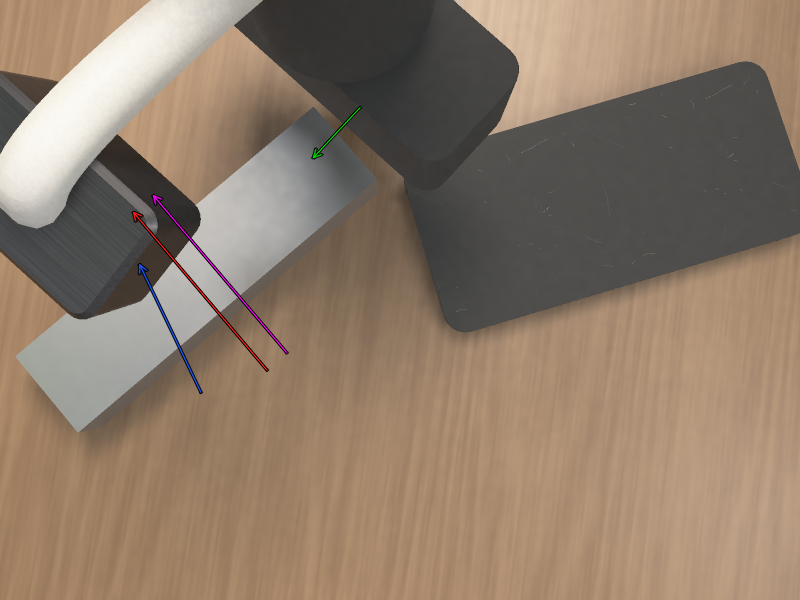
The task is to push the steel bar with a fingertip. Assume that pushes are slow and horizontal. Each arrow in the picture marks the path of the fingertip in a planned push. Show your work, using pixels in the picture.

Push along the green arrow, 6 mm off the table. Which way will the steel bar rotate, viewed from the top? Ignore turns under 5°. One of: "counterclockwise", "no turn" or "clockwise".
Center of mass: [205, 270]
Path: [360, 107] to [313, 157]
Looking along the push, its line passes 1 mm right of the center of mass.
That leaves almost no lever to turn it.
Answer: no turn
